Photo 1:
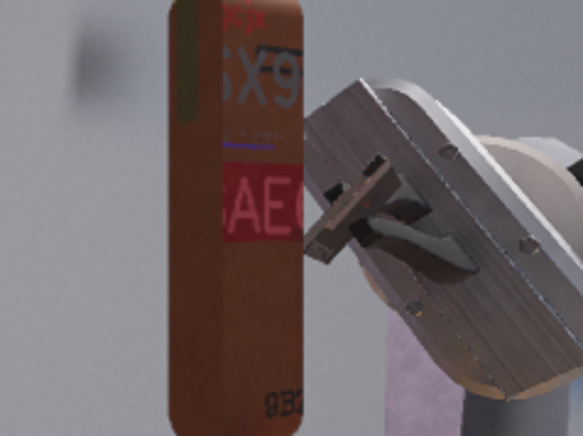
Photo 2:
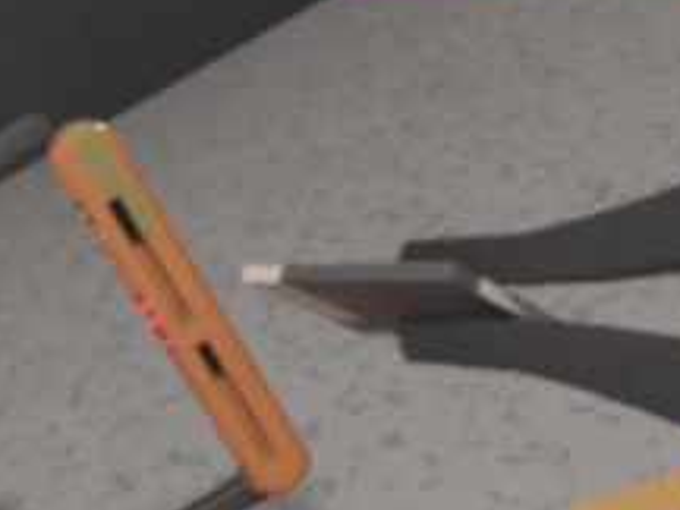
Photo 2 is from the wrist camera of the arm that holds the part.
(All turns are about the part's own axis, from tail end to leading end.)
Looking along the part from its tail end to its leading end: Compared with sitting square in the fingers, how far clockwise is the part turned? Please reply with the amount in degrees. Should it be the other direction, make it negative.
17
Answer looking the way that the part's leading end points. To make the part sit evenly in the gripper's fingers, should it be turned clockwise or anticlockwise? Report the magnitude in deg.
Anticlockwise, 17 degrees
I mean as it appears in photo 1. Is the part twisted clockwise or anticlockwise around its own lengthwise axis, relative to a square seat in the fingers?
Anticlockwise
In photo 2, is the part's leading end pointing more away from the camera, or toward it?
Away
